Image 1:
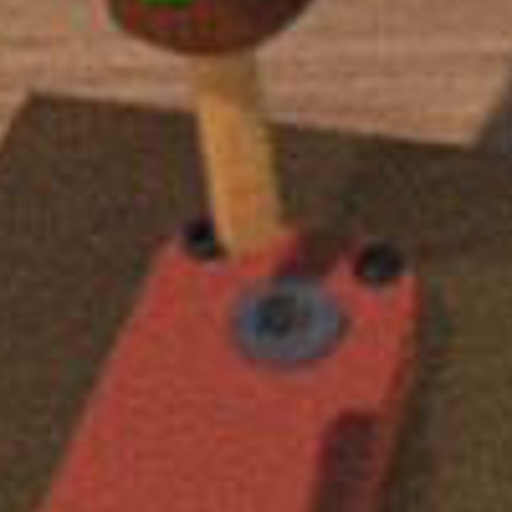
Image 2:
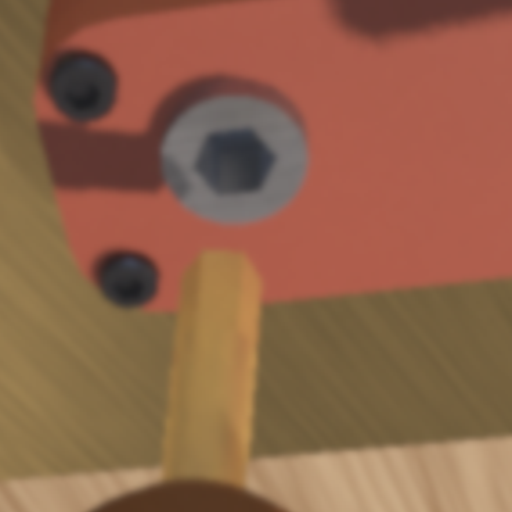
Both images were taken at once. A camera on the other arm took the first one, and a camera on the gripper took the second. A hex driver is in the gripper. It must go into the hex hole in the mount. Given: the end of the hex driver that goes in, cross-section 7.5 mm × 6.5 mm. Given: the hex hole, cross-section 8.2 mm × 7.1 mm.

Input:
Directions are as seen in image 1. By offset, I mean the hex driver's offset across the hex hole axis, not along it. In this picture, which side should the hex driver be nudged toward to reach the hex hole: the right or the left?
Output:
It should be nudged toward the right.

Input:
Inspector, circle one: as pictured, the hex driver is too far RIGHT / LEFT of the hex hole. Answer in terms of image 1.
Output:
Left

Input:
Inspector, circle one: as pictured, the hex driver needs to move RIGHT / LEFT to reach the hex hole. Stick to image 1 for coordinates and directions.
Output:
Right

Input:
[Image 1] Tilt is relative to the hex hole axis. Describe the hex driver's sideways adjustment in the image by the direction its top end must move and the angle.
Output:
Right, 3°

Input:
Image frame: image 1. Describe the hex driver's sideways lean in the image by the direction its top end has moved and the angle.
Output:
Left, 3°

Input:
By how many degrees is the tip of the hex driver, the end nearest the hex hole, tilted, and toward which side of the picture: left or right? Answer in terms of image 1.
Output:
3° to the right

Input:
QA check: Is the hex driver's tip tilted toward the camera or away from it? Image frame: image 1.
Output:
The tip is tilted 4° toward the camera.

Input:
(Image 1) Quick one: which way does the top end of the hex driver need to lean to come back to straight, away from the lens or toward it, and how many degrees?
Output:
Toward the lens, 4°

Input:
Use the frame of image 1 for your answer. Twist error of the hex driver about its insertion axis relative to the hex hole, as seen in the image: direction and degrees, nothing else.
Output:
clockwise 12°

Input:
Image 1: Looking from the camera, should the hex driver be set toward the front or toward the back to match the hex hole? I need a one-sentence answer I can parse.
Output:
It should be set toward the front.
